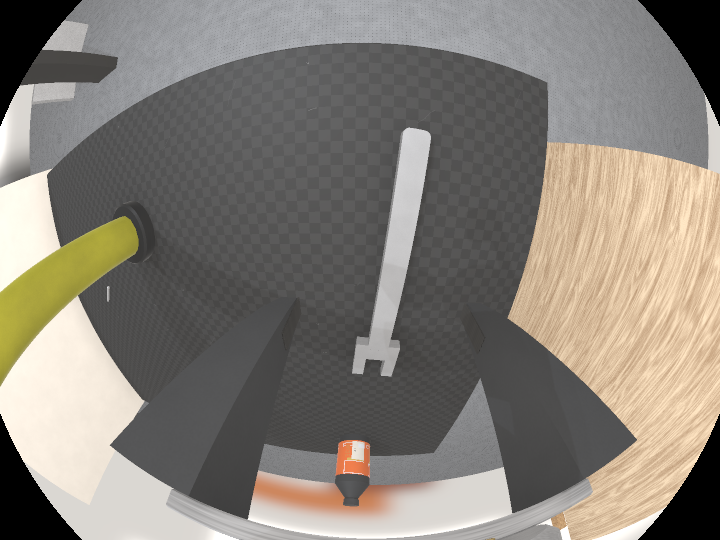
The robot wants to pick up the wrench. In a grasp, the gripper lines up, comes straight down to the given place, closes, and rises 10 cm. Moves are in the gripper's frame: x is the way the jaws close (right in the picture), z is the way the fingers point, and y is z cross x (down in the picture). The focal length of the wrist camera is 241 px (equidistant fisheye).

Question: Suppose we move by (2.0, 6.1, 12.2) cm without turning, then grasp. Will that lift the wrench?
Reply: Yes

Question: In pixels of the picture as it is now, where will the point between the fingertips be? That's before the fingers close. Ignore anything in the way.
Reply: (392, 289)
